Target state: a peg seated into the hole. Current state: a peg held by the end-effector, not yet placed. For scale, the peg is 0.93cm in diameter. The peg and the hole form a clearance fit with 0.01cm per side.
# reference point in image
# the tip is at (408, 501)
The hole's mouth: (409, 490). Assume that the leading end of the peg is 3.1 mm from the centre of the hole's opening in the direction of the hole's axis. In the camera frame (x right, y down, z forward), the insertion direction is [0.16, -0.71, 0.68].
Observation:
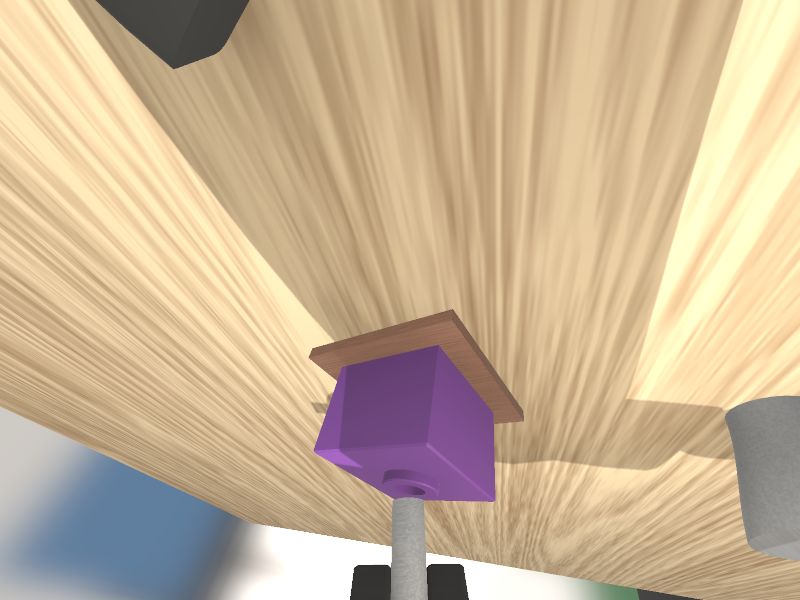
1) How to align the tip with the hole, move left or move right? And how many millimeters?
0.0 mm
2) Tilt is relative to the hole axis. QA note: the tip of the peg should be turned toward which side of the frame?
Right
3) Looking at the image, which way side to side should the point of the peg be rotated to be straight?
Right
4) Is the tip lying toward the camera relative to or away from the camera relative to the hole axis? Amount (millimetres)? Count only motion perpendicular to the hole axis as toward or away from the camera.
0.0 mm
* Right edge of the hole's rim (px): (425, 493)
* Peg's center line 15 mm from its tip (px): (408, 567)
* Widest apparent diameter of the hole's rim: 32 px
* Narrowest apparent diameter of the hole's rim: 9 px
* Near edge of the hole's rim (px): (410, 485)
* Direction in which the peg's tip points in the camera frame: [-0.01, -0.72, 0.70]
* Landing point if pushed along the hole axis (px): (409, 490)
